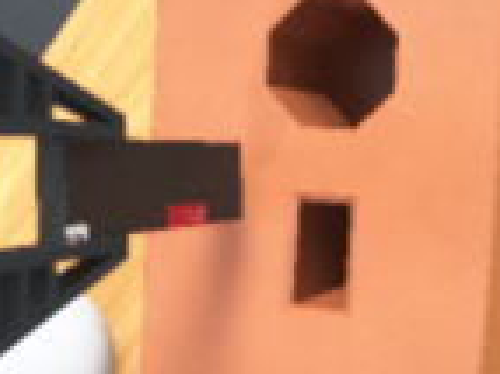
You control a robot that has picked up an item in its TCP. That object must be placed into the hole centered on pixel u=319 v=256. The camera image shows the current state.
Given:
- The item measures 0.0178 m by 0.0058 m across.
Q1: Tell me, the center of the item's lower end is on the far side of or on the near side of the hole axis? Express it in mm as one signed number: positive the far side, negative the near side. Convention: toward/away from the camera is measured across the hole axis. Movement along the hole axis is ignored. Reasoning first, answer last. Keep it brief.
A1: Tip at (230, 180), hole at (319, 256)
Gap along the axis ≈ 6.9 mm
Pushed straight in, it lands at (241, 180)
Its miss has a component of 66.2 px to the far side
Scale that way ≈ 4.05 px/mm
Offset = 66.2 / 4.05 = 16.3 mm
So: 16.3

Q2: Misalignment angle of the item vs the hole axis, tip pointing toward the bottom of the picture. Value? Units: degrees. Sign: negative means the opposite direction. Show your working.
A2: Tip at (230, 180)
50 mm back along its center line: (134, 185)
If it were straight, that would be at (134, 185)
The difference has a component of 0.0 px toward the top of the picture
At about 5.21 px/mm, that's 0.0 / 5.21 = 0.0 mm
Its rear end leans asin(0.0 / 50) = 0° that way
So: 0
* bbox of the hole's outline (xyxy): [289, 199, 350, 312]
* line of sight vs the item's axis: 22°
